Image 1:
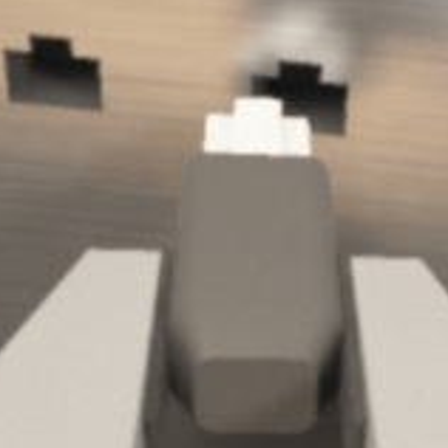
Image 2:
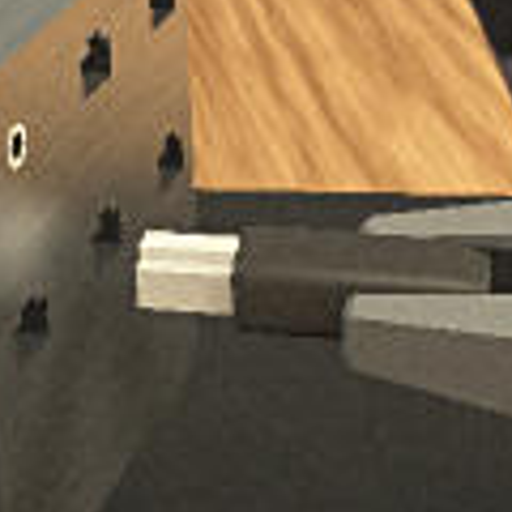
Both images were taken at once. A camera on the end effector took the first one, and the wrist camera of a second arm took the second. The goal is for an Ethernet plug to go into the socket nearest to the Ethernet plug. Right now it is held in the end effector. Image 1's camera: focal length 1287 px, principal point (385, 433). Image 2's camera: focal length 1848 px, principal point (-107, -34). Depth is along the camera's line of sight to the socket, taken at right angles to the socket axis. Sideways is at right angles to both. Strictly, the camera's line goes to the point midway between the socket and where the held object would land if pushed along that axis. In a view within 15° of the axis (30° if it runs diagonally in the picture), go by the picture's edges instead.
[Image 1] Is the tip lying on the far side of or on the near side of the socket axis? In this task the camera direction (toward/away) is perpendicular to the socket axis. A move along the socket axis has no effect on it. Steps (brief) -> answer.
Image 1: tip at (257, 142), socket at (299, 105)
Image 2: tip at (143, 270), socket at (107, 241)
Let g be the gap along the axis, d the offset away from image 1's camera, and s the offset to the right in image 1
s ≈ -3.4 mm
In image 1 it looks 5.7 mm out along the axis: 0.41 g + 0.91 d + 0.02 s = 5.7
In image 2 it looks 6.2 mm out along the axis: 0.94 g + 0.08 d + 0.34 s = 6.2
Solving: g = 7.6 mm, d = 2.9 mm
Answer: Far side
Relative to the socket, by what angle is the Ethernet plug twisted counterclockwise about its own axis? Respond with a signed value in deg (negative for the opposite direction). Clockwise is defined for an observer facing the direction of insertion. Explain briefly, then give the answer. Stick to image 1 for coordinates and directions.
Across its tip, its midline runs from (208, 140) to (305, 144)
Matched to the socket, that would run from (208, 140) to (305, 144)
So it's rolled about 0°
Answer: 0
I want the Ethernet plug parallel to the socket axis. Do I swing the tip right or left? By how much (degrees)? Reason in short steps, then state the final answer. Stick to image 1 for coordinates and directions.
Tip at (257, 142)
50 mm back along its center line: (255, 383)
If it were straight, that would be at (172, 378)
The difference has a component of 80.7 px right
At about 11.25 px/mm, that's 80.7 / 11.25 = 7.2 mm
Its tail end leans asin(7.2 / 50) = 8° that way, so its tip points left
Answer: 8° right
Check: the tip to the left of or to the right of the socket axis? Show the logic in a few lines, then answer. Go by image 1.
Tip at (257, 142), socket at (299, 105)
Gap along the axis ≈ 7.6 mm
Pushed straight in, it lands at (266, 116)
Its miss has a component of 27.6 px left
Scale that way ≈ 8.13 px/mm
Offset = 27.6 / 8.13 = 3.4 mm
Answer: Left
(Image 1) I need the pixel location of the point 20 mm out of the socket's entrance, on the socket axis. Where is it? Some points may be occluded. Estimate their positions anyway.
(276, 177)
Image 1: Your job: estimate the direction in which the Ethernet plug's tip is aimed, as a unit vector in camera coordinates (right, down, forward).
[-0.08, -0.62, 0.78]
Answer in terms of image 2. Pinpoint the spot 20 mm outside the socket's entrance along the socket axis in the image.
(227, 259)
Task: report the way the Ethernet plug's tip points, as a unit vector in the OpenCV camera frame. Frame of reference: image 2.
[-0.94, -0.02, 0.33]
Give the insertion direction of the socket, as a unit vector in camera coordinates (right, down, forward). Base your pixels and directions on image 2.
[-0.88, -0.06, 0.46]
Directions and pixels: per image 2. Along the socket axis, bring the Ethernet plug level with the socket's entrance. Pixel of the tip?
(98, 263)
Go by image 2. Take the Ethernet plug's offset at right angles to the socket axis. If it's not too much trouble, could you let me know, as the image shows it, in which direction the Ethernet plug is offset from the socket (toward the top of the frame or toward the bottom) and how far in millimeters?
Toward the bottom of the frame, 3.6 mm
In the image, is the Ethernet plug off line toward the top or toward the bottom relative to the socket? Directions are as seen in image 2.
Toward the bottom
